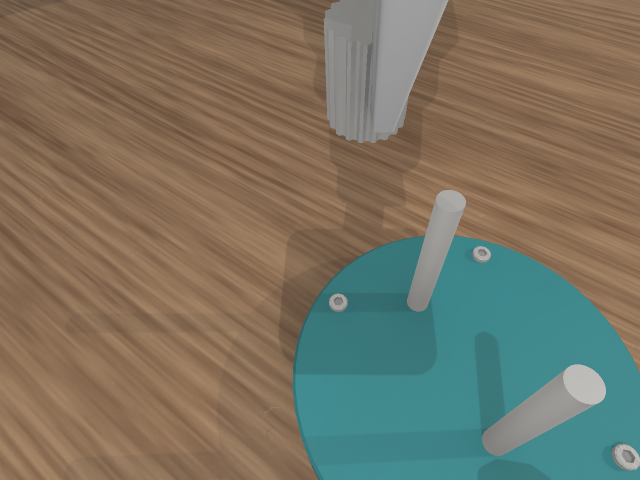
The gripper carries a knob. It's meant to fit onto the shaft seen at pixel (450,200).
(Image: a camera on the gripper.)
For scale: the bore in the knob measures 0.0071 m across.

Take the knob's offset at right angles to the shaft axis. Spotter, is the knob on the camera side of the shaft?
No

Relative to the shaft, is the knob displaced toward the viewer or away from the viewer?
Away from the viewer

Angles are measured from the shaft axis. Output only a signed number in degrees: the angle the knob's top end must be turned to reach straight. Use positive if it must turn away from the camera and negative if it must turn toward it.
3.3

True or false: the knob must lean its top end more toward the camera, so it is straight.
False

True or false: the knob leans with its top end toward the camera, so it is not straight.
True

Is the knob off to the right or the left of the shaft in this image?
The left

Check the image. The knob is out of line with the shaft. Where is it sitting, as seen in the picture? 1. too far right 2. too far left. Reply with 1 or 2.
2
